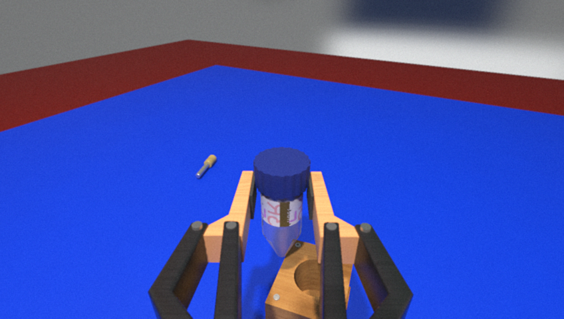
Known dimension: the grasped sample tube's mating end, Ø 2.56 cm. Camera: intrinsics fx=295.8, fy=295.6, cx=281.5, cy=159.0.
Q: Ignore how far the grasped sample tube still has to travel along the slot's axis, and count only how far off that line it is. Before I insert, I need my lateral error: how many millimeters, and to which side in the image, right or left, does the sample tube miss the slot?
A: 24 mm, left

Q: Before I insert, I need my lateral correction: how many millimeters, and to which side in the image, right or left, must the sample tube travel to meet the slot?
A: 24 mm, right

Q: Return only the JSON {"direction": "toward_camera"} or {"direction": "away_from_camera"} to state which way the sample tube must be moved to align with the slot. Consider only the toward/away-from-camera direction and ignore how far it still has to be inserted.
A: {"direction": "toward_camera"}

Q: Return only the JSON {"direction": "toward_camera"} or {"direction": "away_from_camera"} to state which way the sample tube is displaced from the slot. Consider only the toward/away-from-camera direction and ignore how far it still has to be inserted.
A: {"direction": "away_from_camera"}

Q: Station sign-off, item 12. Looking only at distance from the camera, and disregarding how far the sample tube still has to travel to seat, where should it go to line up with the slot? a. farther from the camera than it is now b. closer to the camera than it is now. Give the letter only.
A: b
